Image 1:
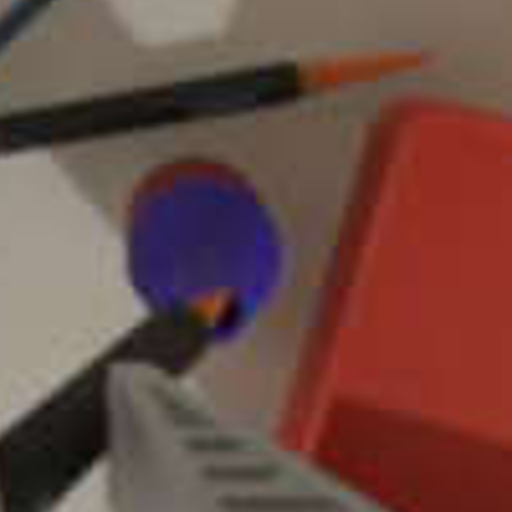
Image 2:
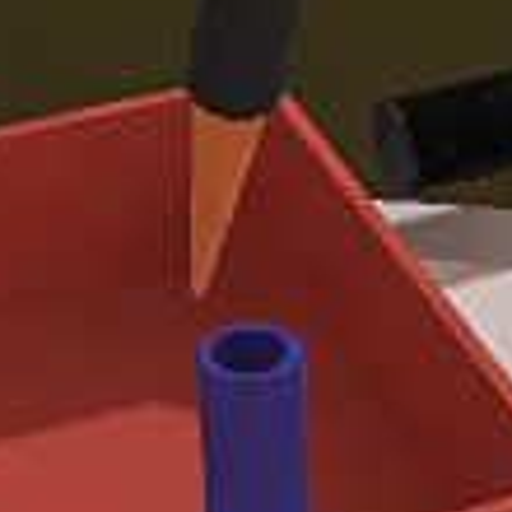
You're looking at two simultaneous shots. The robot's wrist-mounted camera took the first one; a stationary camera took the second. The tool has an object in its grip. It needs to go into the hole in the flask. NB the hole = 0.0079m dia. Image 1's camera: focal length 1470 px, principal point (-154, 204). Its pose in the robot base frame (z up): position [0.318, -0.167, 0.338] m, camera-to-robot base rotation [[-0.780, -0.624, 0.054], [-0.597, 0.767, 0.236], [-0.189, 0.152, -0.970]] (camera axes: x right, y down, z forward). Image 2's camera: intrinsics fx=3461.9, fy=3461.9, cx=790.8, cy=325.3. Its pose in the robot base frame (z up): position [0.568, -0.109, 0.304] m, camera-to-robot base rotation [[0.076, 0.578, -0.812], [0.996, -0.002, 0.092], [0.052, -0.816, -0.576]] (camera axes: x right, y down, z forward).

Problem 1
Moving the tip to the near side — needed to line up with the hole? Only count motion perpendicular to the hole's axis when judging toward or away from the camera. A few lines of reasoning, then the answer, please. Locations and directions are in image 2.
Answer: Image 2: tip at (198, 289), hole at (249, 351)
Image 1: tip at (223, 292), hole at (216, 312)
Let g be the gap along the axis, d the offset away from image 2's camera, and s the offset to the right in image 2
s ≈ -4.9 mm
In image 2 it looks 6.5 mm out along the axis: 0.81 g + 0.58 d = 6.5
In image 1 it looks 1.9 mm across the axis (right is positive): 0.67 d - 0.74 s = 1.9
Solving: g = 9.9 mm, d = -2.6 mm
=> No

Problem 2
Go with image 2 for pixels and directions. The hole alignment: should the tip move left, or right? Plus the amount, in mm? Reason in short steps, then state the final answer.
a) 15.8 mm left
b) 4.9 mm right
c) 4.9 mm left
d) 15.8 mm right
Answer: Tip at (198, 289), hole at (249, 351)
Gap along the axis ≈ 9.9 mm
Pushed straight in, it lands at (202, 368)
Its miss has a component of 47.6 px left
Scale that way ≈ 9.77 px/mm
Offset = 47.6 / 9.77 = 4.9 mm
=> b

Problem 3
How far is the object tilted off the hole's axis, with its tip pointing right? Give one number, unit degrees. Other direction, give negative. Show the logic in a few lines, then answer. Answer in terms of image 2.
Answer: Tip at (198, 289)
30 mm back along its center line: (235, 79)
If it were straight, that would be at (183, 34)
The difference has a component of 49.2 px right
At about 10.55 px/mm, that's 49.2 / 10.55 = 4.7 mm
Its back end leans asin(4.7 / 30) = 9° that way, so its tip points left
=> -9

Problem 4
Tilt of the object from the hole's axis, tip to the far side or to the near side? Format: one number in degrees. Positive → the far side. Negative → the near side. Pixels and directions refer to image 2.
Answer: 13
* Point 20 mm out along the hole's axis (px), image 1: (223, 341)
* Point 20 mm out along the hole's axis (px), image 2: (241, 190)
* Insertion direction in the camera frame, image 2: [-0.05, 0.82, 0.58]
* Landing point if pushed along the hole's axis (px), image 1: (219, 280)

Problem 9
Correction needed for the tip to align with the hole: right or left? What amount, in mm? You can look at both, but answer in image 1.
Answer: 0.4 mm left

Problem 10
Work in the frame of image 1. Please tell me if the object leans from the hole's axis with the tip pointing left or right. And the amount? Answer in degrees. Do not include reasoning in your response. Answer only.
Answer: 16° right

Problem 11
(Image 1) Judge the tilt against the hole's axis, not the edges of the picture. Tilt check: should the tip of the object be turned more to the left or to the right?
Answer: left
